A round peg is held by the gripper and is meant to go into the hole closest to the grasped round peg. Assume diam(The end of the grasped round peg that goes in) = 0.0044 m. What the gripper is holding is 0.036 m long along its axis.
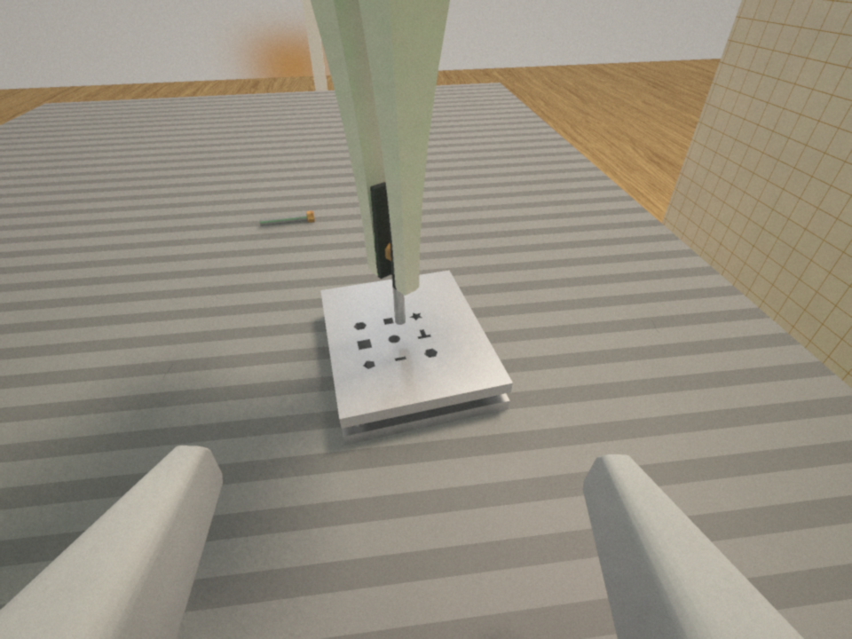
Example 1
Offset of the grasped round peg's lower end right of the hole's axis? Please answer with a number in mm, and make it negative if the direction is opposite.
3.0
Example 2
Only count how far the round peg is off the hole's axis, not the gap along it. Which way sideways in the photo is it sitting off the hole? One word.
right
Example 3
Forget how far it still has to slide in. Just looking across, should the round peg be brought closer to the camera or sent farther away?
closer
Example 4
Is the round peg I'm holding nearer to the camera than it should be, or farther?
It's farther than it should be.
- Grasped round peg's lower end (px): (400, 321)
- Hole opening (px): (394, 339)
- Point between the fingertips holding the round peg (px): (393, 281)
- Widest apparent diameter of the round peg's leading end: 11 px
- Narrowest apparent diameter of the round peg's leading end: 7 px
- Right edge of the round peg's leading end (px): (405, 321)
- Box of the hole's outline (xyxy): [388, 335, 400, 343]
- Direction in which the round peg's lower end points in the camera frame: [0.02, 0.76, 0.65]
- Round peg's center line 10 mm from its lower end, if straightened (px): (399, 302)
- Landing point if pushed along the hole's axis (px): (401, 335)
